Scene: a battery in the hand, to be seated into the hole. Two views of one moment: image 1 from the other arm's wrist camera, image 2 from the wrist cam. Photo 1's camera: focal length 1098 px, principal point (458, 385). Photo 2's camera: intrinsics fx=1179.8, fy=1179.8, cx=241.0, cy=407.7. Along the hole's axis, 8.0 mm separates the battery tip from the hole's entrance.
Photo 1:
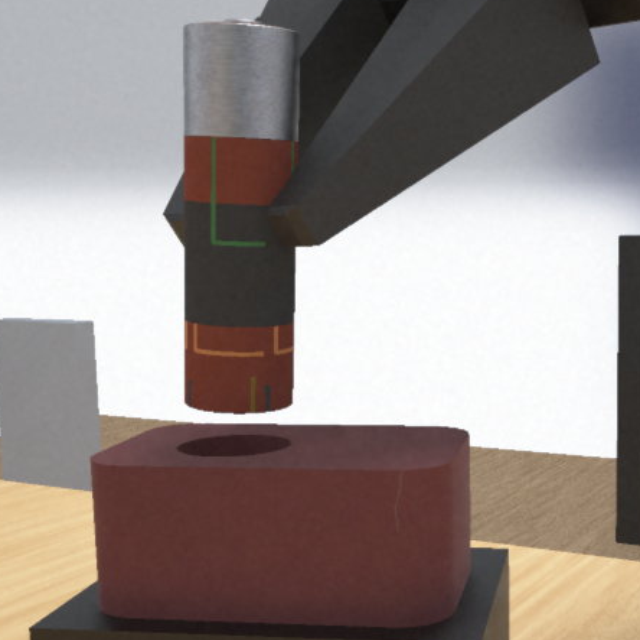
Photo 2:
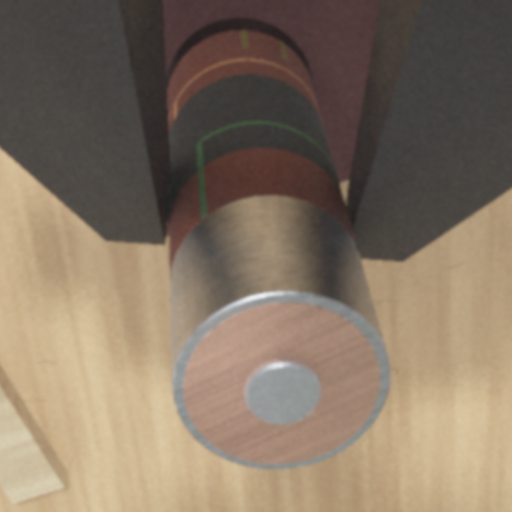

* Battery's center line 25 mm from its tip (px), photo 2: (251, 179)
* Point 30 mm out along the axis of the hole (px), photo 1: (228, 290)
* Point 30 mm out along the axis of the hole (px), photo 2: (235, 178)
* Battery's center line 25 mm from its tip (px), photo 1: (240, 275)
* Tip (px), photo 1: (239, 403)
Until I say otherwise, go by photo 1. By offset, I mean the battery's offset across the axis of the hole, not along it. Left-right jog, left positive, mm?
1.2 mm
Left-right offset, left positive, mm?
-1.2 mm
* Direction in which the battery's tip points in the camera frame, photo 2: [-0.06, -0.60, 0.80]
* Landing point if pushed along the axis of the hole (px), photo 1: (240, 443)
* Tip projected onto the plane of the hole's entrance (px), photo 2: (240, 81)
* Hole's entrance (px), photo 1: (234, 445)
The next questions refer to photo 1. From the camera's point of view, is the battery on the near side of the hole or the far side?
The far side.
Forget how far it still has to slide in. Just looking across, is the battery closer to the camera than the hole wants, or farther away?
farther away
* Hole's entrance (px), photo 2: (239, 91)
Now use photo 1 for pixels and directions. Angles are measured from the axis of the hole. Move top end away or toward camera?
away
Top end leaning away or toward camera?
toward
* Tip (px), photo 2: (239, 102)
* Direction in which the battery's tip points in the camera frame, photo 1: [-0.05, 0.98, 0.19]
